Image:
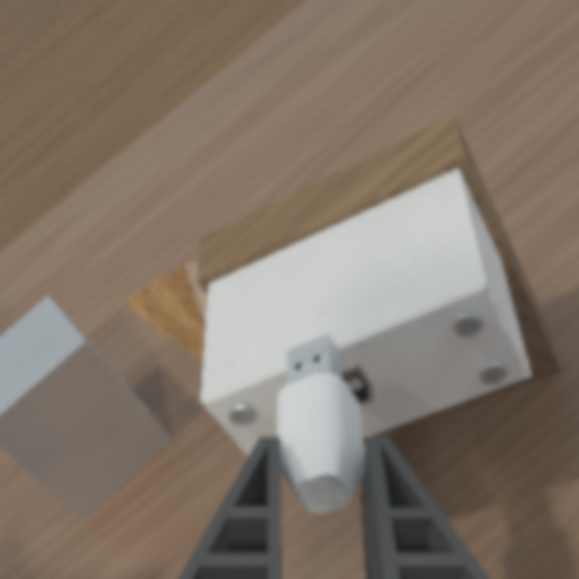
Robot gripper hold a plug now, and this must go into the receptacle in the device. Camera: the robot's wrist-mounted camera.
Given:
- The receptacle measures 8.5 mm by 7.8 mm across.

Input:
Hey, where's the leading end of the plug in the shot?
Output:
[316, 354]
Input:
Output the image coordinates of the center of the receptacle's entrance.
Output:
[345, 391]
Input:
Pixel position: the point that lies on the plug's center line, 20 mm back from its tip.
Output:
[320, 437]
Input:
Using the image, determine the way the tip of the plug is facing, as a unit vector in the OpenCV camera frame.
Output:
[0.01, -0.74, 0.68]
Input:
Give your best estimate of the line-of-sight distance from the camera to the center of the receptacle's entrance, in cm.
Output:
18.1 cm
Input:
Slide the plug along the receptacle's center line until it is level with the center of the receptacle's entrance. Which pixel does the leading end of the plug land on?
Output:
[316, 346]
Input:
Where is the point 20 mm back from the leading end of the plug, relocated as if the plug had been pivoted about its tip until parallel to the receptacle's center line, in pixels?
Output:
[320, 437]
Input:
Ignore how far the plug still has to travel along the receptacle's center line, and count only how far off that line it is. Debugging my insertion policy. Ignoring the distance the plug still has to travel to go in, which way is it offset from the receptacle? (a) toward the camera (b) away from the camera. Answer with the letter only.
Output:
a
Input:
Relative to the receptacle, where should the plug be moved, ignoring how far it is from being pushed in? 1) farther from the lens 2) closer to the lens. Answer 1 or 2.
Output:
1
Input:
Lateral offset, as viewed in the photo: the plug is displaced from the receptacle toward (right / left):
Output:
Left
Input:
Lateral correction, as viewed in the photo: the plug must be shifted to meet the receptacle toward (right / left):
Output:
Right
